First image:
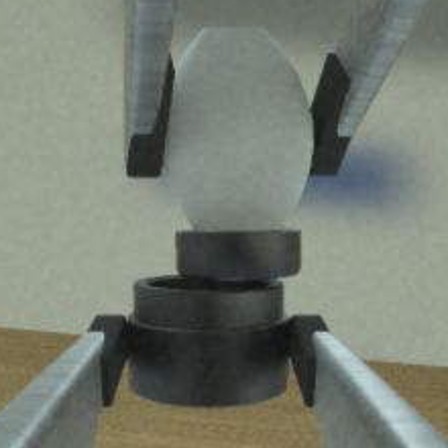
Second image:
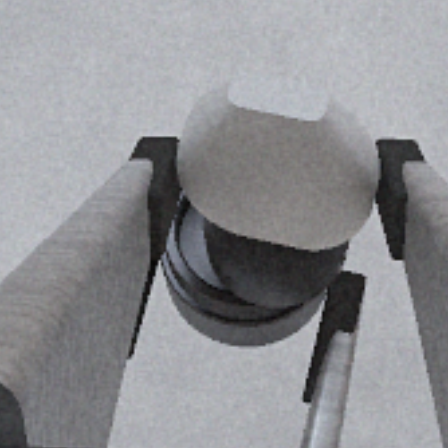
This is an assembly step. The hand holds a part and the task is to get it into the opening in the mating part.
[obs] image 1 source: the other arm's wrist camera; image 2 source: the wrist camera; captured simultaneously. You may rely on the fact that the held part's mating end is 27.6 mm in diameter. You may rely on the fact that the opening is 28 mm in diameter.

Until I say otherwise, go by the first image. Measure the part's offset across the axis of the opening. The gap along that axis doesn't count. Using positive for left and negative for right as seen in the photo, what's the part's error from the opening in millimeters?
-7 mm
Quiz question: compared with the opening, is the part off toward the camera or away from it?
Toward it
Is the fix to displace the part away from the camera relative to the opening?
Yes
